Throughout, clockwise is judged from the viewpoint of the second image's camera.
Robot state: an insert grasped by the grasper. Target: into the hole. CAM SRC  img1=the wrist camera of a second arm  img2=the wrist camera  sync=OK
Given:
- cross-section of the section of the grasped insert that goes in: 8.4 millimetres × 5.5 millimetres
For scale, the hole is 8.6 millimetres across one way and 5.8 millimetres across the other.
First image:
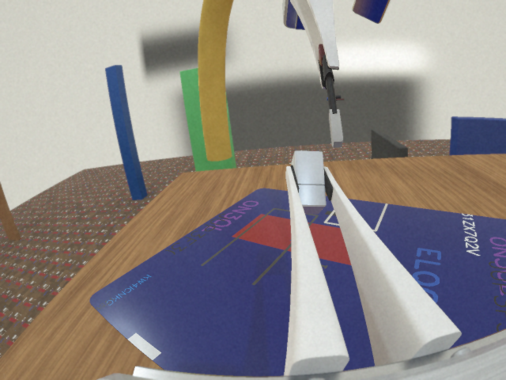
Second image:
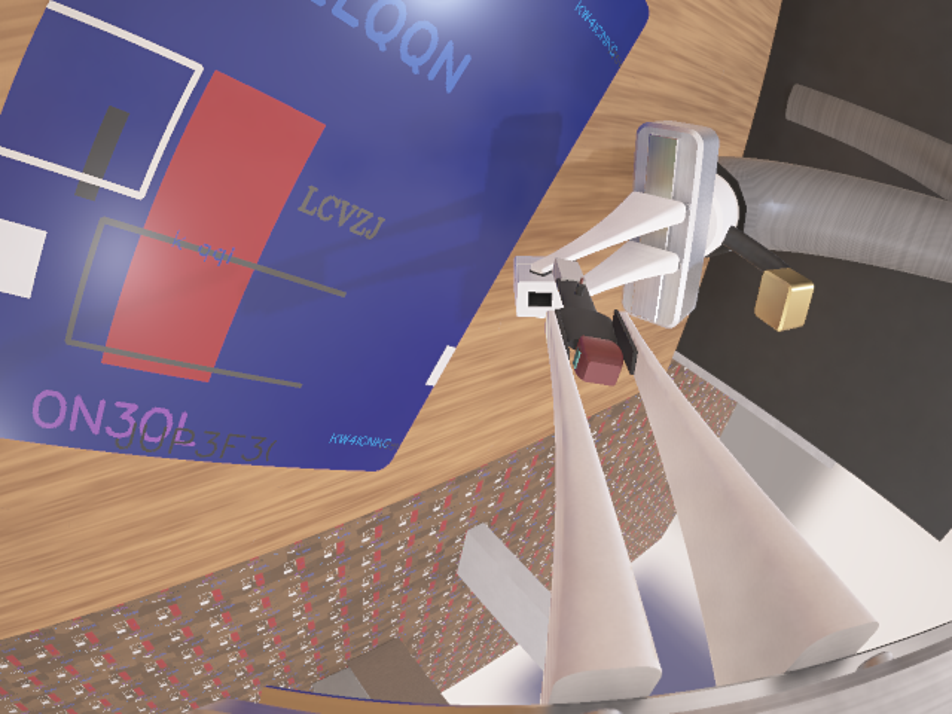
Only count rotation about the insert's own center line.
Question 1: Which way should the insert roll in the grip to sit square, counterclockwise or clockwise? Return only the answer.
counterclockwise
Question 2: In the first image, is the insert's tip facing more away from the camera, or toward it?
toward
